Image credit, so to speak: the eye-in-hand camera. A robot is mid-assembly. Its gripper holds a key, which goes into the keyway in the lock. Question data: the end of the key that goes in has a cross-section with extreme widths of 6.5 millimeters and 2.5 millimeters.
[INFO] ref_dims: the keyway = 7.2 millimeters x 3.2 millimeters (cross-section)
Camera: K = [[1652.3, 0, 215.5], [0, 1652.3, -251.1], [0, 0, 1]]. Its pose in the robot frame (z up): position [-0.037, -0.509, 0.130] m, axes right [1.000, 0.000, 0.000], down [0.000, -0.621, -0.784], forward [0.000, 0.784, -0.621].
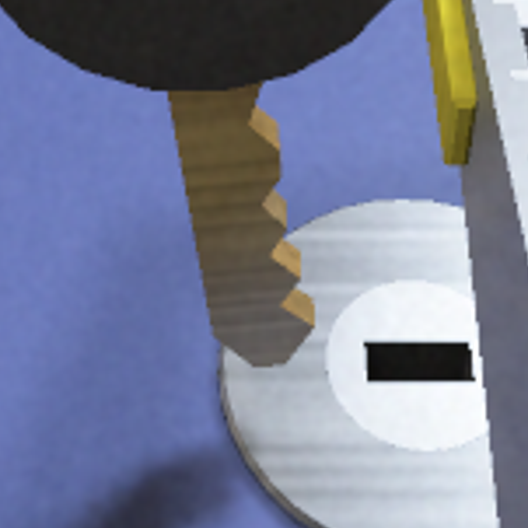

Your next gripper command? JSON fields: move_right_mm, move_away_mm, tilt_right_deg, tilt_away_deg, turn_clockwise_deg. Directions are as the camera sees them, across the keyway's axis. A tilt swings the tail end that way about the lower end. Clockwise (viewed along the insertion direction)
{"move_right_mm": 9.9, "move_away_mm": 3.6, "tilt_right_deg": 10, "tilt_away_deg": -11, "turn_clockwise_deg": 0}
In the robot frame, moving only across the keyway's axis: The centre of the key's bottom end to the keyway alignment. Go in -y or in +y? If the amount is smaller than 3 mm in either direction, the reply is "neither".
neither
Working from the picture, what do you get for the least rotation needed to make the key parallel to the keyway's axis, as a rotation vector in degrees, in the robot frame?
[13, 8, 0]
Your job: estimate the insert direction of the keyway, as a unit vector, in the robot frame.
[0.00, 0.00, -1.00]
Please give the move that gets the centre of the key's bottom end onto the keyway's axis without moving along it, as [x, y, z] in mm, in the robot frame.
[10.3, 2.2, 0.0]
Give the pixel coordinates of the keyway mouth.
(419, 362)
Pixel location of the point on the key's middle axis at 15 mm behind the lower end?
(238, 170)
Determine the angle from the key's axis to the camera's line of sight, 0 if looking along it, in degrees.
45
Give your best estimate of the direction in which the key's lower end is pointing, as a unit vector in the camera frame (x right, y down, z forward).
[0.14, 0.89, 0.43]
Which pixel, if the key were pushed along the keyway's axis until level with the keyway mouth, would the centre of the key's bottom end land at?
(268, 392)
